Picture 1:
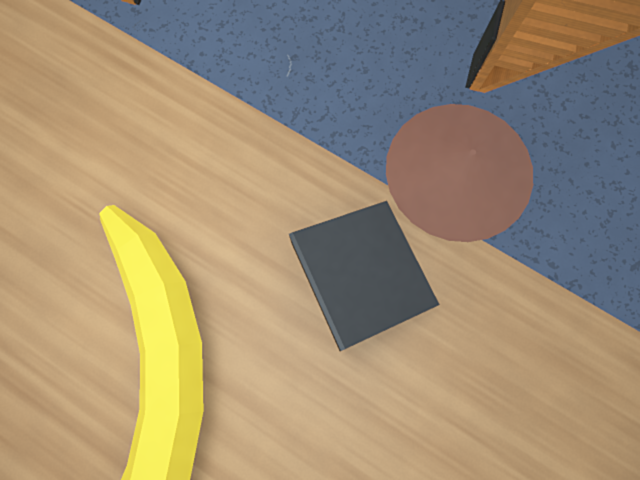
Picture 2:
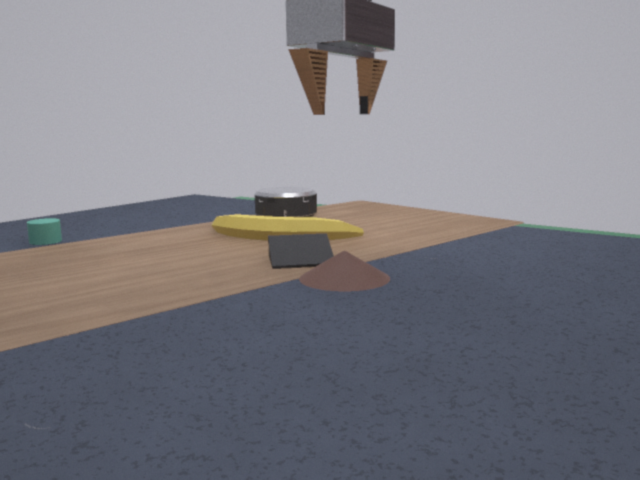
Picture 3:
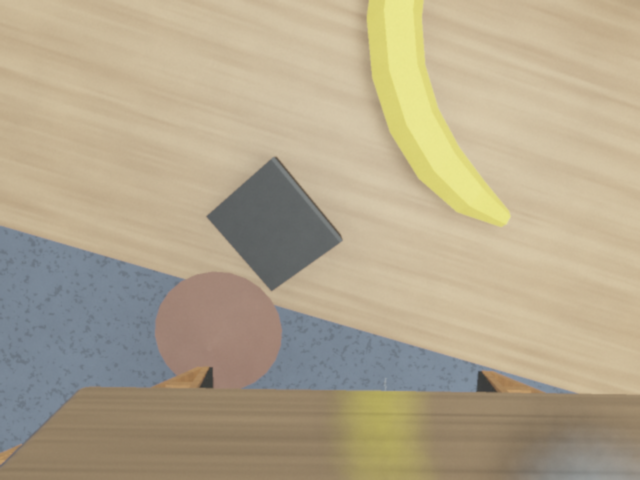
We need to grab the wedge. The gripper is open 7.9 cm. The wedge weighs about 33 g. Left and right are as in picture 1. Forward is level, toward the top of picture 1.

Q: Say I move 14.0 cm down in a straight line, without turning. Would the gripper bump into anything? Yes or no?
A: Yes
